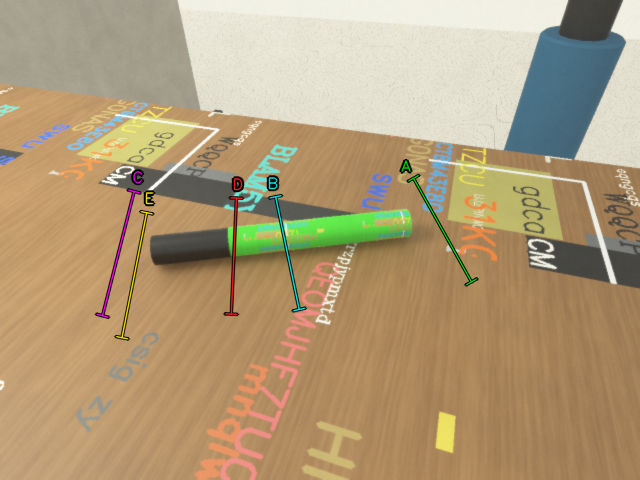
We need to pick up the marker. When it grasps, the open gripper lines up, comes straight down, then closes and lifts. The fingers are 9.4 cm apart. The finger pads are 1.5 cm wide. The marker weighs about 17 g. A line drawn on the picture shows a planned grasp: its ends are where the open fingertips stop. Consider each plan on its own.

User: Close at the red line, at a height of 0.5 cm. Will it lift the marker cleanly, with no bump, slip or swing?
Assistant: Yes.

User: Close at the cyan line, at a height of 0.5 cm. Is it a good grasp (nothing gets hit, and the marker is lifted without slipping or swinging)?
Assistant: Yes.

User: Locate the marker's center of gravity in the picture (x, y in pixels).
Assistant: (284, 236)
